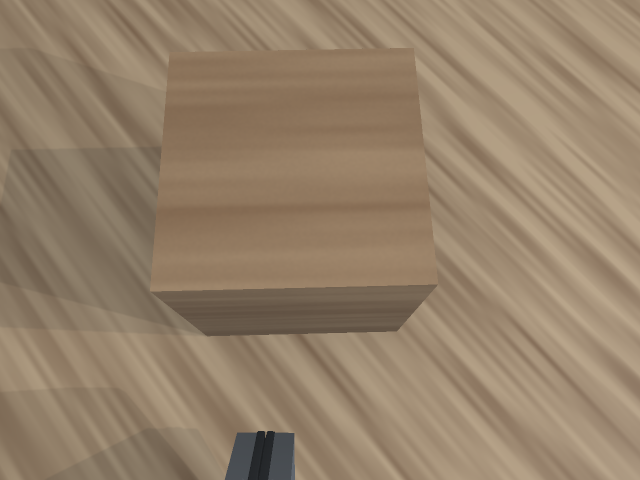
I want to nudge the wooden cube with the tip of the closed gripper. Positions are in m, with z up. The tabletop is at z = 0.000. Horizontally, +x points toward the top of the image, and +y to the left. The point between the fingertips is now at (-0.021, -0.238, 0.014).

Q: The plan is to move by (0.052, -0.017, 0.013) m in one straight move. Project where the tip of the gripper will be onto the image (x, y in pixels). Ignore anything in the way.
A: (352, 216)

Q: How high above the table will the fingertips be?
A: 0.027 m

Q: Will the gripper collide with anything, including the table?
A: Yes.
